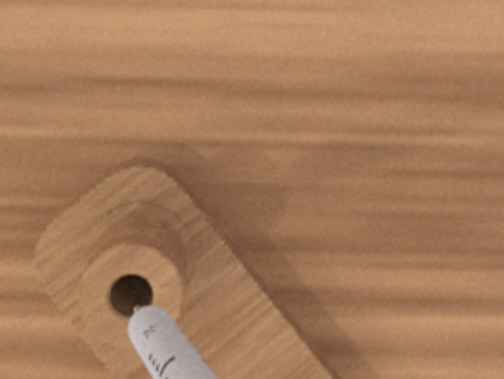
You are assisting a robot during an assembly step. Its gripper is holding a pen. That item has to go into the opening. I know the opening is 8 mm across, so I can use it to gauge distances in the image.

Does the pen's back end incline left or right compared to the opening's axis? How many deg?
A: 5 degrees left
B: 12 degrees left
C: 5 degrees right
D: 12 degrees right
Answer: D

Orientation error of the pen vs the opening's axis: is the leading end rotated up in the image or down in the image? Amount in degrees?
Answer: 1 degree down

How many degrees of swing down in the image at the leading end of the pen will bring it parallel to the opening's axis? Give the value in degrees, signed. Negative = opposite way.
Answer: -1

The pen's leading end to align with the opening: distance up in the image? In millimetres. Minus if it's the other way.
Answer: 0.0

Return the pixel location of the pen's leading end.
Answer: (137, 308)

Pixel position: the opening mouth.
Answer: (131, 296)

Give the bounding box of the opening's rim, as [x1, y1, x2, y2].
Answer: [109, 274, 153, 318]

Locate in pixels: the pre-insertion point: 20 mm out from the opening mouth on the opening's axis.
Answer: (124, 326)

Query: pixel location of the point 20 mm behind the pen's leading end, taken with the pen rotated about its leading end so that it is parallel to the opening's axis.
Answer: (130, 340)

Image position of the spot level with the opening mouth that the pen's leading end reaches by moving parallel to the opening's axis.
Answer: (139, 296)

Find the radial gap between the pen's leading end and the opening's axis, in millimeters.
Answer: 1.5
